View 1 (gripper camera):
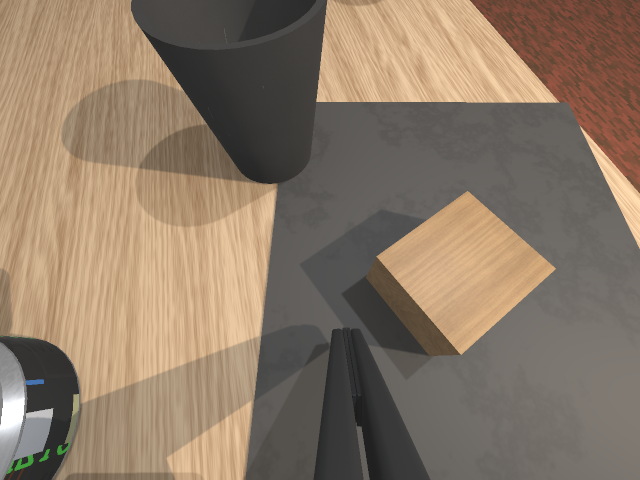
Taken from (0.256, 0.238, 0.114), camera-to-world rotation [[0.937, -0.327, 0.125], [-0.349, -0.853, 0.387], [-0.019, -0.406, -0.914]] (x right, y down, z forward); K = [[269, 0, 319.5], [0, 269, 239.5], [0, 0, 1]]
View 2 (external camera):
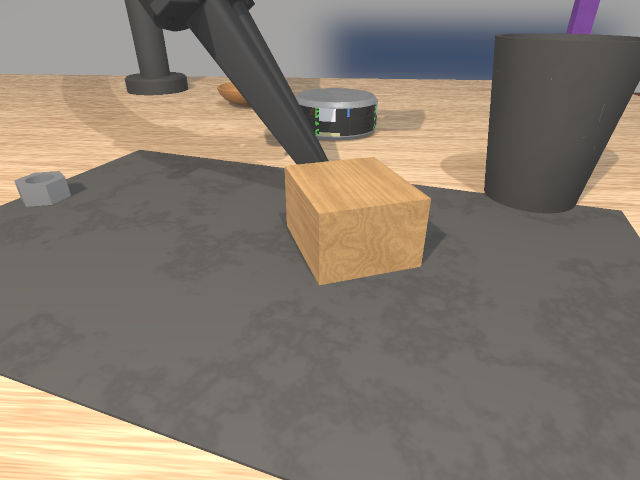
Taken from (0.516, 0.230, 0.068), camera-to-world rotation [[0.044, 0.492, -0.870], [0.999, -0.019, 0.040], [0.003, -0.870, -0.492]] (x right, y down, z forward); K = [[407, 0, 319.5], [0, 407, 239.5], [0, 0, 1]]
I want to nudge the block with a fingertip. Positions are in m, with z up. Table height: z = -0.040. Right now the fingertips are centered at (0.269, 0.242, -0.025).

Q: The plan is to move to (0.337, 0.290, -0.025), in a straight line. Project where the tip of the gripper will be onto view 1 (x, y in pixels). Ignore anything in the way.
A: (423, 214)

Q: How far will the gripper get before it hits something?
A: About 0.027 m
